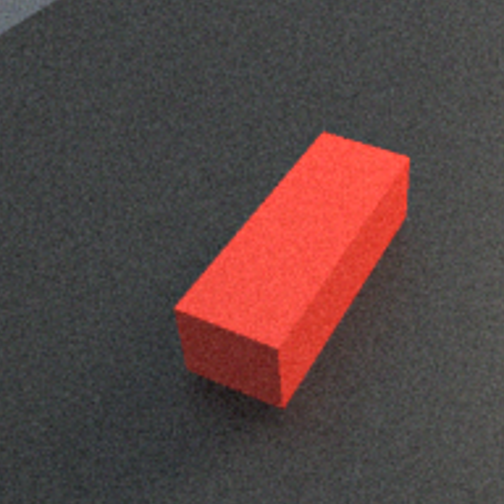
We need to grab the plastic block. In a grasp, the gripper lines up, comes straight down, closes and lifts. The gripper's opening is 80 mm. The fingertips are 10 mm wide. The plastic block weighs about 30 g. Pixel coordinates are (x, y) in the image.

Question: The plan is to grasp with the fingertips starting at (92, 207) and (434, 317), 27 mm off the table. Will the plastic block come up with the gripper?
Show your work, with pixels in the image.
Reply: Way in: clear.
Between the pads: nothing. They close 7 mm short of it.
Answer: No
